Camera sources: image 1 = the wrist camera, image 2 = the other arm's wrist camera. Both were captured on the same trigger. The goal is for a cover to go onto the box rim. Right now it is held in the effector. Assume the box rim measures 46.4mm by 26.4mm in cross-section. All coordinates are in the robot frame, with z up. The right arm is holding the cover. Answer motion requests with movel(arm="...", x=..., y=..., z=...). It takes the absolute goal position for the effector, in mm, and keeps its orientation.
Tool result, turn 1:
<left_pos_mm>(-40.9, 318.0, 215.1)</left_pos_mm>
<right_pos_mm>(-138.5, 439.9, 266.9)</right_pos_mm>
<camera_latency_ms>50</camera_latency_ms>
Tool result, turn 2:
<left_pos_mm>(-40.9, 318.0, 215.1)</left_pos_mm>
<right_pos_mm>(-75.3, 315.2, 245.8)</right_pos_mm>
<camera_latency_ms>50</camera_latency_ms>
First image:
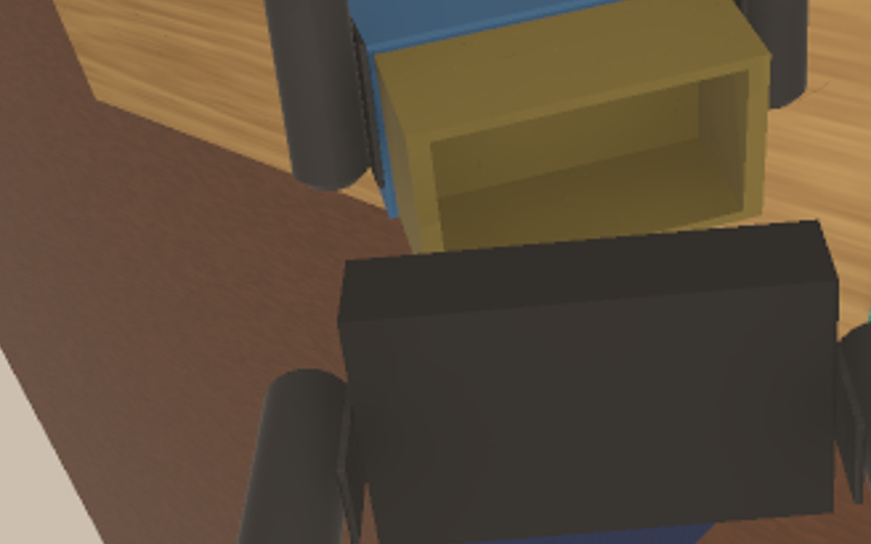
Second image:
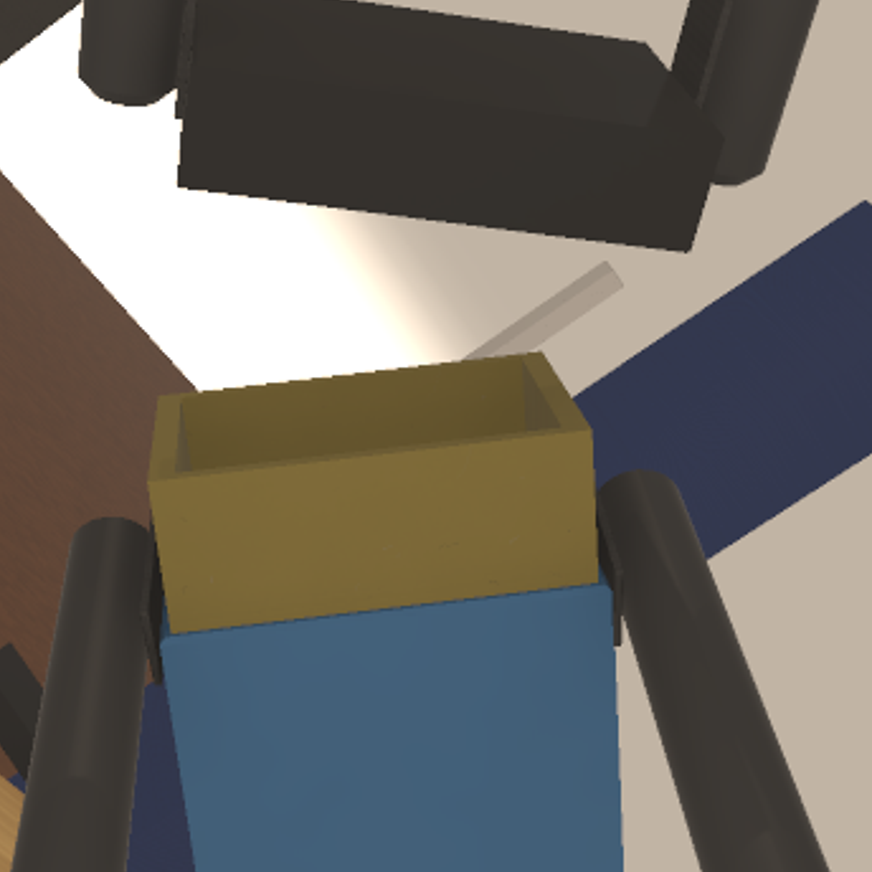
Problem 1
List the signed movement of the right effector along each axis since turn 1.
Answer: (63.2, -124.7, -21.1)
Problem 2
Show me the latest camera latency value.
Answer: 50 ms
